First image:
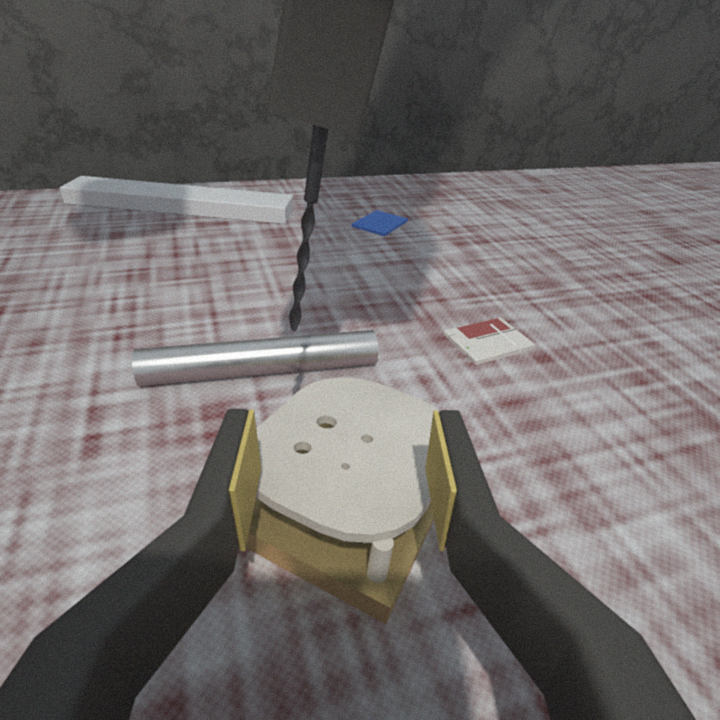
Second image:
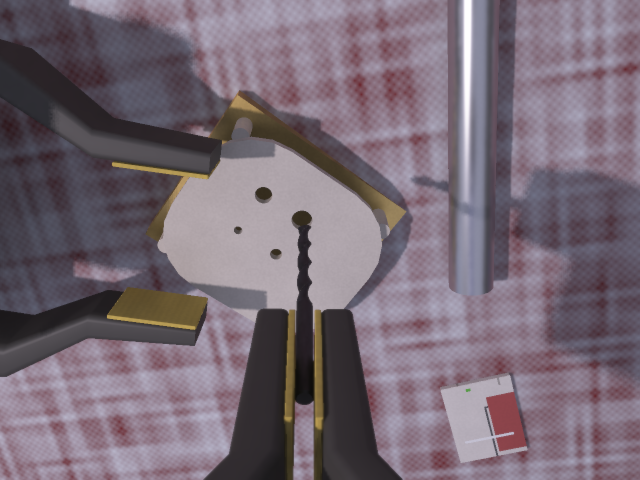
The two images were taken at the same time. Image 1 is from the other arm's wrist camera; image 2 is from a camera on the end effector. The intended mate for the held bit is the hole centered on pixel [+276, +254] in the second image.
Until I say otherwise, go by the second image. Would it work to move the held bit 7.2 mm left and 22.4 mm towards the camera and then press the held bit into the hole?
Not yet. That move goes the wrong way. Tilt the held bit's rear end 4.8° towards the camera, pivoting on its leading end. Shift the held bit 7.2 mm left and 22.4 mm away from the camera. Then push it straight in.

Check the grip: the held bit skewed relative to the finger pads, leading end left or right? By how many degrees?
Left, 0.3°

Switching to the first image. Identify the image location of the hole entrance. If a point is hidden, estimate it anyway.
x=367, y=438

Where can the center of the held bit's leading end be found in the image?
x=293, y=328

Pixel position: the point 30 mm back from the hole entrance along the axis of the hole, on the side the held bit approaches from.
x=380, y=349

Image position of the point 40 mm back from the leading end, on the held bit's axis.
x=315, y=169

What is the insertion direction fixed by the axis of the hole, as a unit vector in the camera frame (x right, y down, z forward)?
[-0.10, 0.85, 0.52]

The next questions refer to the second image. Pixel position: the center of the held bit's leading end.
x=304, y=227

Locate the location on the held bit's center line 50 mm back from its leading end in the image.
x=304, y=360

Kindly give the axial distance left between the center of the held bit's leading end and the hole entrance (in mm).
30.8 mm

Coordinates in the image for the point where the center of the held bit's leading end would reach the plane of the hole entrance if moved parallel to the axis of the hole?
x=305, y=184

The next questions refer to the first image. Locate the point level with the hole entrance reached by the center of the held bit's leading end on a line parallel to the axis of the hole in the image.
x=289, y=420

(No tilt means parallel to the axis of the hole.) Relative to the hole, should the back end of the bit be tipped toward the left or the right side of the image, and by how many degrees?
Toward the left side, 4.7 degrees

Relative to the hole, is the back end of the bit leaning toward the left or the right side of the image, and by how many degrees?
Toward the right side, 4.7 degrees
